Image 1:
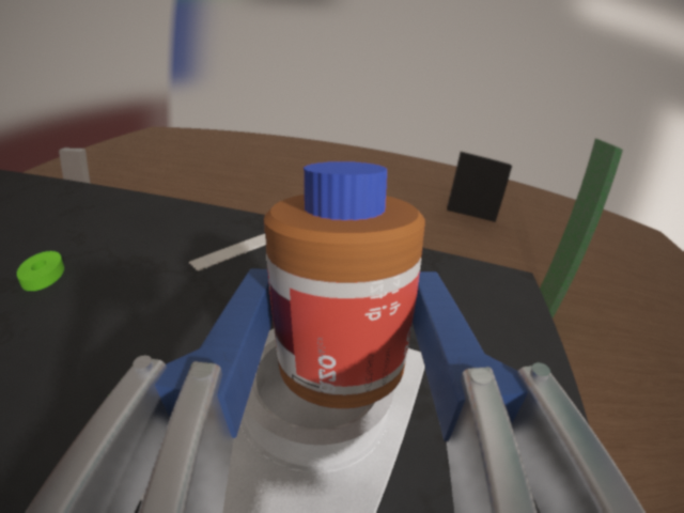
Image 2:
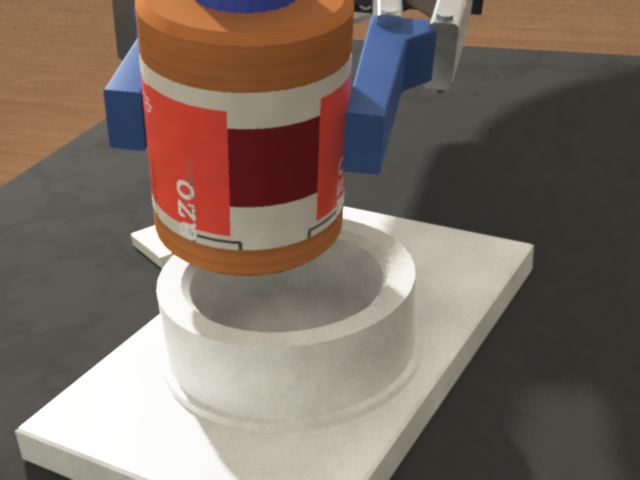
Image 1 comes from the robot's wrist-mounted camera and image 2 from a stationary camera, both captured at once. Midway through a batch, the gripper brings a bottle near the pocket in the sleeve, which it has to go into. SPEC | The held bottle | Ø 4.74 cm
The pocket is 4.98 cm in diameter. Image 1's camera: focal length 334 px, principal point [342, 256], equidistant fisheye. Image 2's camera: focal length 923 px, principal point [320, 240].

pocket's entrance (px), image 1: [316, 374]
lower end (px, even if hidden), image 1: [341, 364]
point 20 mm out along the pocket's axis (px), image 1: [319, 341]
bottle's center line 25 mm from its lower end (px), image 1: [342, 310]
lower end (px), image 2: [249, 223]
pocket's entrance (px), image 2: [285, 272]
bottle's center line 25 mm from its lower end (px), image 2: [247, 137]
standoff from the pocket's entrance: 12.0 mm
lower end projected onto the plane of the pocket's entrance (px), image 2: [253, 264]
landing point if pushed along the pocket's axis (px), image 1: [338, 383]
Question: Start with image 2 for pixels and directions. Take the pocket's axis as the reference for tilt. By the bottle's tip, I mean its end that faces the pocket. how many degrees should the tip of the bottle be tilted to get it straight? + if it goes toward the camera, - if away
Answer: +8°
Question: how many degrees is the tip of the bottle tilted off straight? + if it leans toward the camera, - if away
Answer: -8°
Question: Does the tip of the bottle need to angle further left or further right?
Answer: Further right
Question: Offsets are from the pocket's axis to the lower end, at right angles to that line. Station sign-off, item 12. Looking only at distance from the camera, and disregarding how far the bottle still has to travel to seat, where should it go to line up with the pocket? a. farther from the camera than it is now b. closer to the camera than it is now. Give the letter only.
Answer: b
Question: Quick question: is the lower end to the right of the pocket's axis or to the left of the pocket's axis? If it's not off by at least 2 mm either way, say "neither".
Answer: left
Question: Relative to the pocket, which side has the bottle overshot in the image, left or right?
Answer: Left
